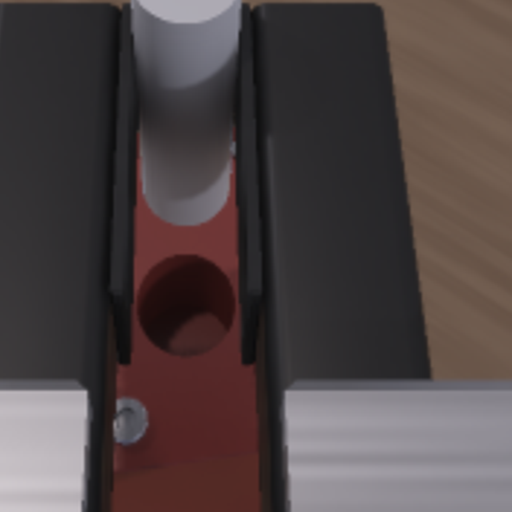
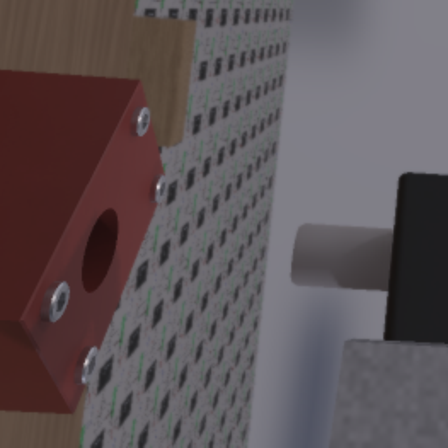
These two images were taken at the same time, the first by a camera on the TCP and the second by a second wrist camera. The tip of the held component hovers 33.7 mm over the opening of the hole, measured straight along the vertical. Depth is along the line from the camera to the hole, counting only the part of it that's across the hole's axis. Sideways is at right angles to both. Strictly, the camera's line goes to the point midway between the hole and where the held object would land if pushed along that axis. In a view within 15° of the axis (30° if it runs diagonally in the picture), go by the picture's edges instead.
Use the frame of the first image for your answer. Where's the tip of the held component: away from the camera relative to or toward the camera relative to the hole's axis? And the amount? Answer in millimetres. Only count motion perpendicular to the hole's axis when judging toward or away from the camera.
Away, 1.6 mm
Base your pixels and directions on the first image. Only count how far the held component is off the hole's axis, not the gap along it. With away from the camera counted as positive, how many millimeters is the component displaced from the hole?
1.6 mm
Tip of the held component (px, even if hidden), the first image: (185, 186)
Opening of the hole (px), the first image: (185, 303)
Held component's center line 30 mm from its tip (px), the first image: (186, 56)
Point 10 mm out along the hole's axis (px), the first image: (185, 276)
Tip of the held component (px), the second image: (296, 253)
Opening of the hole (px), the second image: (101, 249)
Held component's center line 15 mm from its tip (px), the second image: (379, 258)
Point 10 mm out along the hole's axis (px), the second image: (158, 253)
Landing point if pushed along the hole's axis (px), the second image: (104, 241)
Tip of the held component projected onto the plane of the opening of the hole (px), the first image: (185, 292)
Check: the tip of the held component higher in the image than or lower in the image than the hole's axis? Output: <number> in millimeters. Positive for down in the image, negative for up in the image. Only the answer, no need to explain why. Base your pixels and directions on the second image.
-1.3
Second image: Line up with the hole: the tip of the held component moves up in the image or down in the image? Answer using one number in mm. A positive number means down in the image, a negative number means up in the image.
1.3
